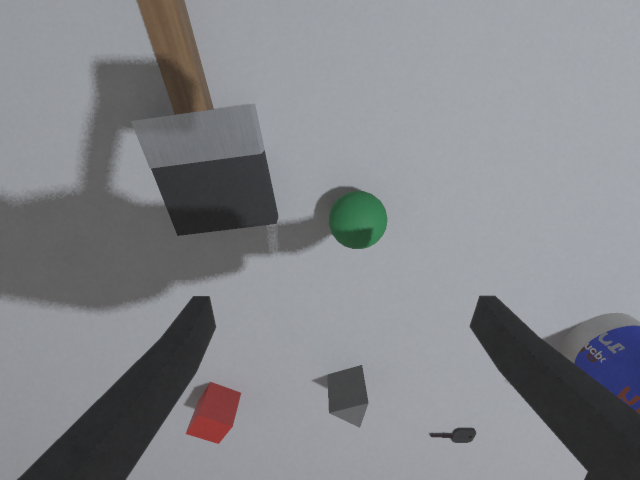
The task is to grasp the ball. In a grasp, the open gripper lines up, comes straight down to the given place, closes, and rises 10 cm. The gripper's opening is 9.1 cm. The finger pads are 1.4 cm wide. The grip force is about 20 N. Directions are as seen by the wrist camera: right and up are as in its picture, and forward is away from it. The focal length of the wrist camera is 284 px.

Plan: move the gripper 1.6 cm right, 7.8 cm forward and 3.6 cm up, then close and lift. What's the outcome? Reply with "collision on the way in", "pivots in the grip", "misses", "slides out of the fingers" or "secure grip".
secure grip

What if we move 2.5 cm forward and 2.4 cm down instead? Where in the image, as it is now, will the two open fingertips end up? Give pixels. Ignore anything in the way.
[234, 352] and [443, 351]

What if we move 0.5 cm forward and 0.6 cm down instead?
[217, 325] and [467, 325]

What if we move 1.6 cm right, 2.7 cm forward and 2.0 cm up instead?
[271, 251] and [476, 251]

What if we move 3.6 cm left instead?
[108, 312] and [370, 311]

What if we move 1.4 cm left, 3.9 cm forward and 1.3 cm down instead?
[214, 318] and [402, 318]

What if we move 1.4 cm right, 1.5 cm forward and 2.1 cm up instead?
[262, 250] and [488, 250]
